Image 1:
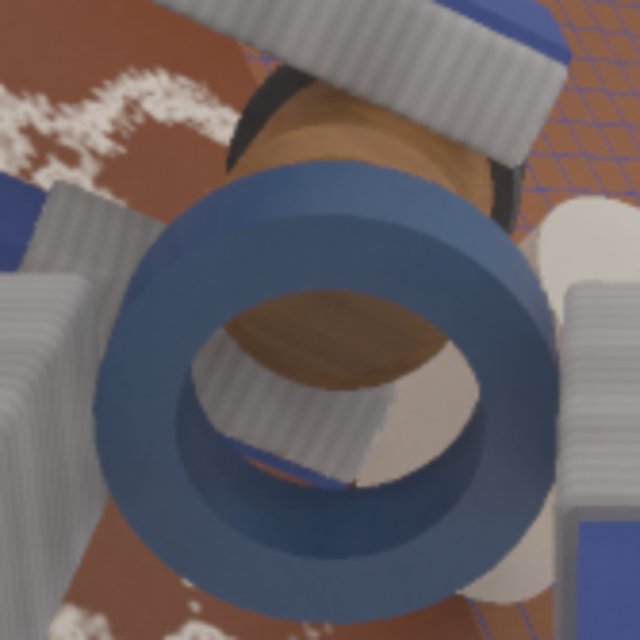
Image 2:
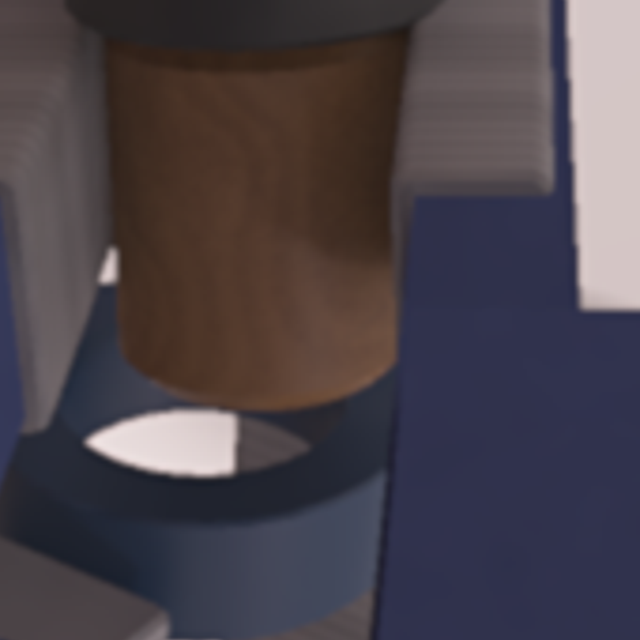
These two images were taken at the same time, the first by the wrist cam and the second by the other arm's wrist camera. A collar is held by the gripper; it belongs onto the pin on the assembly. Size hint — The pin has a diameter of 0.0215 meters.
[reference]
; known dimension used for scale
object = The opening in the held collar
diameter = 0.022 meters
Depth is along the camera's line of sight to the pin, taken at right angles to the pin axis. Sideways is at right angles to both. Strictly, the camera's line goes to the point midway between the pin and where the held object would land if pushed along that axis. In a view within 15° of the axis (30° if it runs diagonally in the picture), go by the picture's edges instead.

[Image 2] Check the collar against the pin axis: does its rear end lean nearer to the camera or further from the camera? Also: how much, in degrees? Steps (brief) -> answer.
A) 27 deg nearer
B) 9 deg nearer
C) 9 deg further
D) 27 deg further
Leading end at (203, 384)
10 mm back along its center line: (196, 495)
If it were straight, that would be at (208, 505)
The difference has a component of 9.5 px further from the camera
At about 6.47 px/mm, that's 9.5 / 6.47 = 1.5 mm
Its rear end leans asin(1.5 / 10) = 9° that way, so its leading end points nearer to the camera
Answer: C

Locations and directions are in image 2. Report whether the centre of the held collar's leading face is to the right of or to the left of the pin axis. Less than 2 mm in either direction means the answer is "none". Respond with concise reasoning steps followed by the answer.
Leading end at (203, 384), pin at (270, 356)
Gap along the axis ≈ 3.9 mm
Pushed straight on, it lands at (201, 336)
Its miss has a component of 68.5 px to the left
Scale that way ≈ 13.77 px/mm
Offset = 68.5 / 13.77 = 5.0 mm
Answer: Left

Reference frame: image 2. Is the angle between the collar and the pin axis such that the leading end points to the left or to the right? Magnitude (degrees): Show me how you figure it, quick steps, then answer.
Leading end at (203, 384)
10 mm back along its center line: (196, 495)
If it were straight, that would be at (208, 505)
The difference has a component of 11.8 px to the left
At about 13.31 px/mm, that's 11.8 / 13.31 = 0.9 mm
Its rear end leans asin(0.9 / 10) = 5° that way, so its leading end points to the right
Answer: 5 deg right

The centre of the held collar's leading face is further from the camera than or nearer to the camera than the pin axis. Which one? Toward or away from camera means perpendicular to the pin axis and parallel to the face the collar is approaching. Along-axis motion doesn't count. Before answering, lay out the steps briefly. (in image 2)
Image 2: leading end at (203, 384), pin at (270, 356)
Image 1: leading end at (338, 363), pin at (336, 267)
Let g be the gap along the axis, d the offset away from image 2's camera, and s the offset to the right in image 2
s ≈ -5.0 mm
In image 2 it looks 1.8 mm out along the axis: 0.91 g - 0.42 d - 0.01 s = 1.8
In image 1 it looks 3.2 mm across the axis (right is positive): 0.98 d + 0.2 s = 3.2
Solving: g = 3.9 mm, d = 4.3 mm
Answer: Further
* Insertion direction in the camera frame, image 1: [-0.01, -0.26, 0.97]
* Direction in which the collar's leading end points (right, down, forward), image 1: [-0.08, -0.41, 0.91]
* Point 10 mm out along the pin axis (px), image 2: (274, 481)
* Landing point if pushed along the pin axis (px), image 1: (344, 347)

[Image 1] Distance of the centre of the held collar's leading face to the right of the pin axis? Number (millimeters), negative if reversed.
3.0

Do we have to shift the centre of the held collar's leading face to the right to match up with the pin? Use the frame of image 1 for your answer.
No
